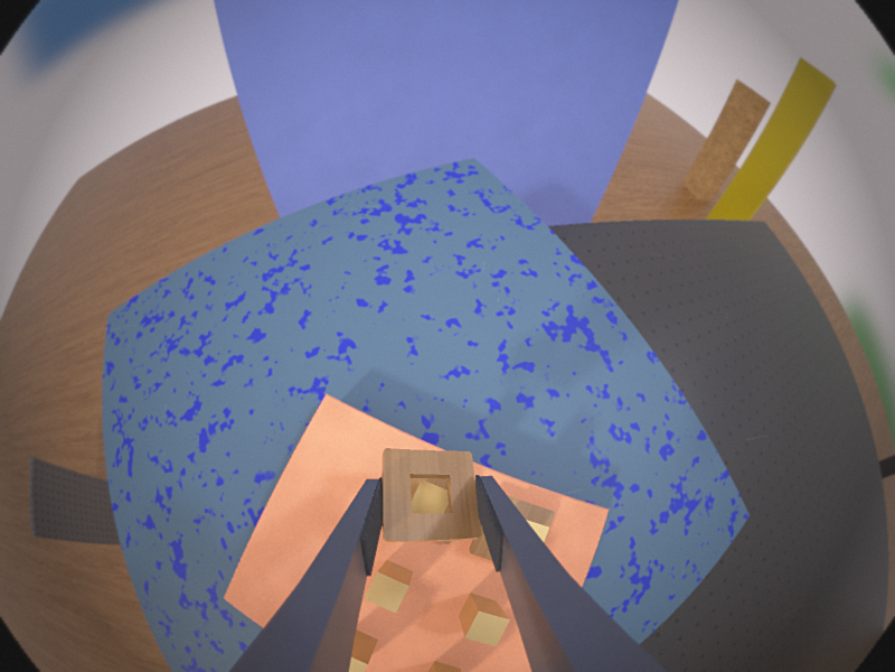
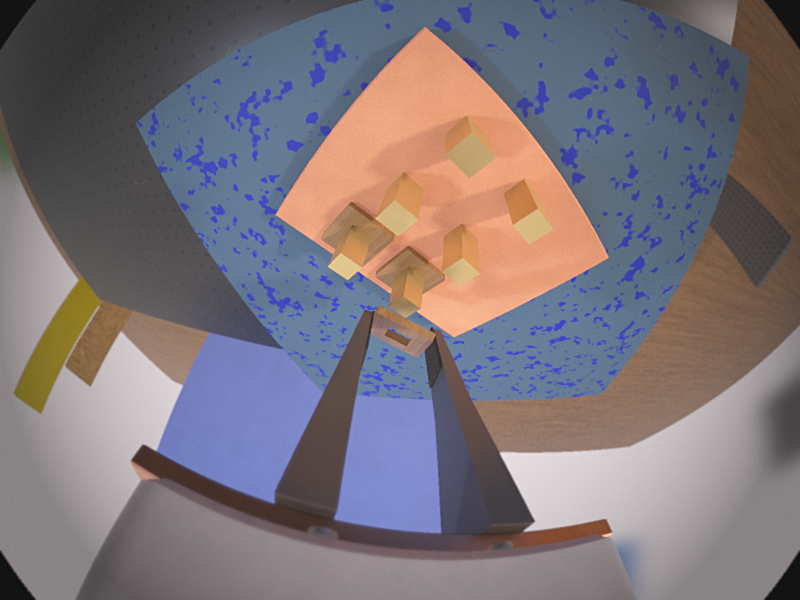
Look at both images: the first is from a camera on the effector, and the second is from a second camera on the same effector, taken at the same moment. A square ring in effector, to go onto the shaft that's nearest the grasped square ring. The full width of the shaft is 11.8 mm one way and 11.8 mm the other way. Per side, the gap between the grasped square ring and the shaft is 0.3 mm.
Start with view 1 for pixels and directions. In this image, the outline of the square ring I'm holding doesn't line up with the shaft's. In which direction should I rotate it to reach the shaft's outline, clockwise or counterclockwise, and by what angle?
Clockwise, 26°.
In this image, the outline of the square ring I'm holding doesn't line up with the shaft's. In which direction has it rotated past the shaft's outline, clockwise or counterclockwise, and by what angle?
Counterclockwise, 26°.
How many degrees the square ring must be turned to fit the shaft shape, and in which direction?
26° clockwise
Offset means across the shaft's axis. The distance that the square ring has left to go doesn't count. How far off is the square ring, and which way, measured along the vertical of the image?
1.4 mm toward the top
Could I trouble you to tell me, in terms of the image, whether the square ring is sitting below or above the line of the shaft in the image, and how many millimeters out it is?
Above, 1.4 mm
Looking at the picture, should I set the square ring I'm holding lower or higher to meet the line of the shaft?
lower
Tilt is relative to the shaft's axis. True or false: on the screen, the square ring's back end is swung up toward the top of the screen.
True
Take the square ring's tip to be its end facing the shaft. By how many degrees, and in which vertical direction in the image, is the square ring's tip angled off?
14° down
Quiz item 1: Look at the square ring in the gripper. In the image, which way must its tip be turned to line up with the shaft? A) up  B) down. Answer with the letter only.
A
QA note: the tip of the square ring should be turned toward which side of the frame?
Right
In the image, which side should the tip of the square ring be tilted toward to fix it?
Right
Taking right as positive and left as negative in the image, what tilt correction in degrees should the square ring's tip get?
13°
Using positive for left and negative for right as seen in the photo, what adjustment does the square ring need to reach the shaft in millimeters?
-0.6 mm
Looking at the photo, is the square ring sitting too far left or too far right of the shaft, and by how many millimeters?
Too far left, 0.6 mm
